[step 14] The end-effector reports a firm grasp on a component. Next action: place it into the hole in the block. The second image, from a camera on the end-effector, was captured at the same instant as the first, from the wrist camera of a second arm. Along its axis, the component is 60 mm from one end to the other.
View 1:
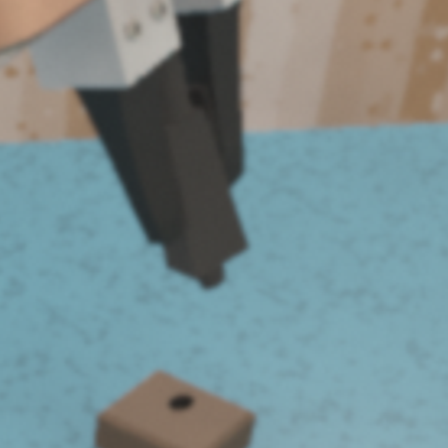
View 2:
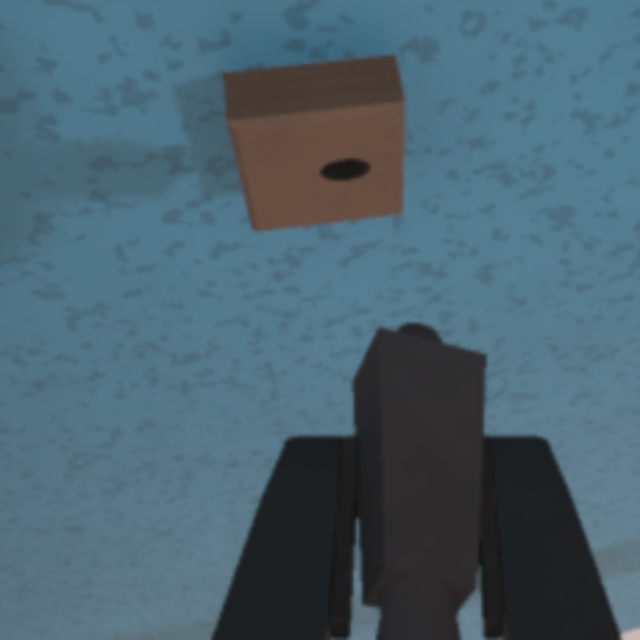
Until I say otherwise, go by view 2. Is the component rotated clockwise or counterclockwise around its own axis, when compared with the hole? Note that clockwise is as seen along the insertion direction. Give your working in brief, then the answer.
Across its tip, its midline runs from (399, 327) to (437, 337)
Matched to the hole, that would run from (398, 332) to (438, 332)
So it's rolled about 20° clockwise
Final answer: Clockwise

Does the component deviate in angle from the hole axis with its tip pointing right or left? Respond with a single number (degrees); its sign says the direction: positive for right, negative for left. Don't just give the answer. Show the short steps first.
Tip at (418, 332)
30 mm back along its center line: (418, 525)
If it were straight, that would be at (459, 555)
The difference has a component of 35.8 px left
At about 8.68 px/mm, that's 35.8 / 8.68 = 4.1 mm
Its tail end leans asin(4.1 / 30) = 8° that way, so its tip points right
Final answer: +8

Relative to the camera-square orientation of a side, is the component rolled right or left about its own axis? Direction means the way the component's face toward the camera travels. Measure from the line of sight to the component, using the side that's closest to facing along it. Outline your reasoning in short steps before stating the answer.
Across its tip, its midline runs from (399, 327) to (437, 337)
Square to the camera, that would run from (398, 332) to (438, 332)
So it's rolled about 20° right
Final answer: Right

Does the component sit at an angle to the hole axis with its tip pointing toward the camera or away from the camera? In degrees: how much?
Away, 18°

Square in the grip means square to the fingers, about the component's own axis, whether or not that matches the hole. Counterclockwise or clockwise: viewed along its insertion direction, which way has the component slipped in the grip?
It has slipped clockwise in the grip.

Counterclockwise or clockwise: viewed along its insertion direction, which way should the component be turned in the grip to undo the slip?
It should be turned counterclockwise in the grip.

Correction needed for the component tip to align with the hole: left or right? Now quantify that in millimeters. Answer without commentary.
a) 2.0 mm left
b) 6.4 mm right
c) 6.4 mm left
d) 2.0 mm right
c

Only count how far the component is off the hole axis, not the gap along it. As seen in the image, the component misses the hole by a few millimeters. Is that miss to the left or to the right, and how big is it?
To the right, 6.4 mm
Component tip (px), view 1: (213, 284)
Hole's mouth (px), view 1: (181, 402)
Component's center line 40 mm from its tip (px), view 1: (171, 110)
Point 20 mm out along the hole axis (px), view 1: (191, 328)
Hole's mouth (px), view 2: (345, 170)
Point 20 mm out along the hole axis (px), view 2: (362, 284)
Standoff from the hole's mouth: 28.4 mm
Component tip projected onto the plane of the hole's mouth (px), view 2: (387, 166)
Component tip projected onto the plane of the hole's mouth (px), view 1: (197, 390)
